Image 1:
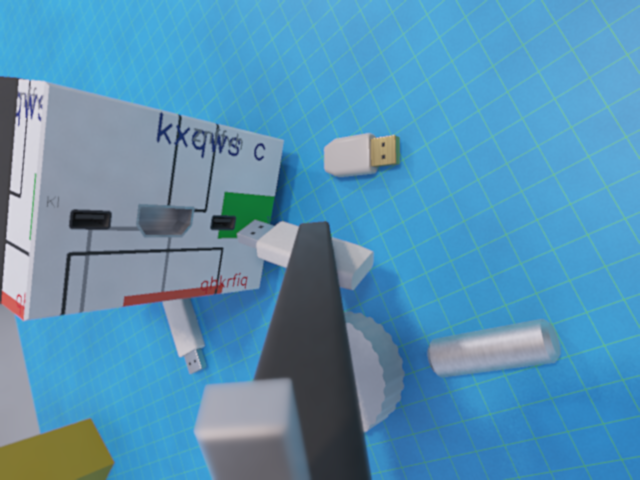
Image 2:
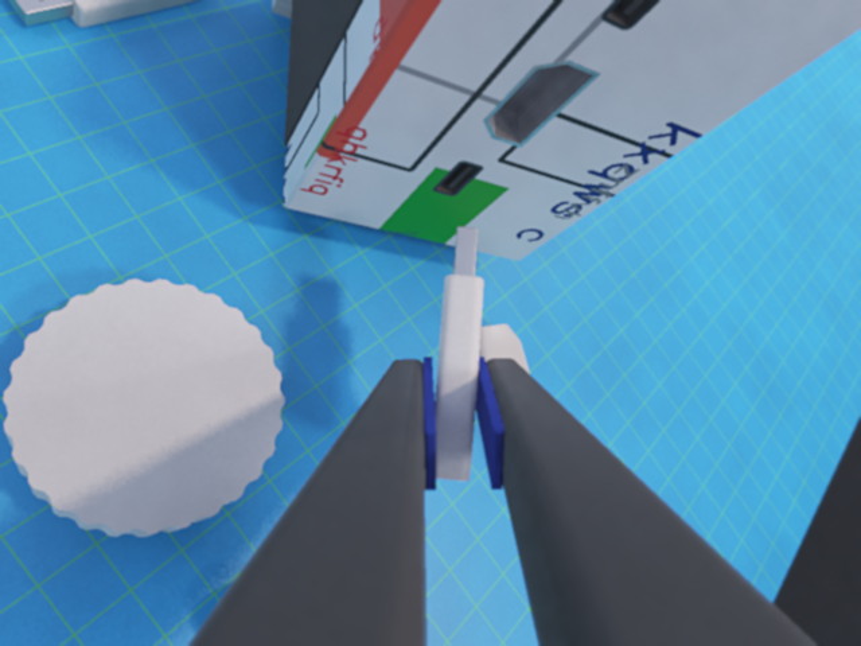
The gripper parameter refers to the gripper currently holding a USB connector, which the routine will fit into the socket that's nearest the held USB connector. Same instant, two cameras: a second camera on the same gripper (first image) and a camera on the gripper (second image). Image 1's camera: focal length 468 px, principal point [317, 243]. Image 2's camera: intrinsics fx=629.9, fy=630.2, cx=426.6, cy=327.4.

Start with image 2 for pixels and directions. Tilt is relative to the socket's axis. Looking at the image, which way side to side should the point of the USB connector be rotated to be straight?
Left
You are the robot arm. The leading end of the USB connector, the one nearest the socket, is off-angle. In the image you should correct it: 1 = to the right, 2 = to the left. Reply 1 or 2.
2
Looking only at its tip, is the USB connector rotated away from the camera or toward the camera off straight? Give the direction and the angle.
Toward the camera, 6°
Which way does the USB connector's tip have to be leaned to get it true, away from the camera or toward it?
Away
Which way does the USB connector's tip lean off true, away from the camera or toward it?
Toward
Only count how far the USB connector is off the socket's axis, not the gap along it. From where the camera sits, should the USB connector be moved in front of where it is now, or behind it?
behind
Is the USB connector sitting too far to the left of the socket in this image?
No
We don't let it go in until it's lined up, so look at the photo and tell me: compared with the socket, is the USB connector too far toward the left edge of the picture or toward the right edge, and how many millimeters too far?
Toward the right edge, 1.2 mm
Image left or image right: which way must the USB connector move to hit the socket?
Image left
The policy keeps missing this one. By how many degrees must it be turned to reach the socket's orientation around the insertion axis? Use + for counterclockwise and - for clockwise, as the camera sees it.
-28°
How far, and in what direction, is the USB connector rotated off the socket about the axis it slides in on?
28 degrees counterclockwise
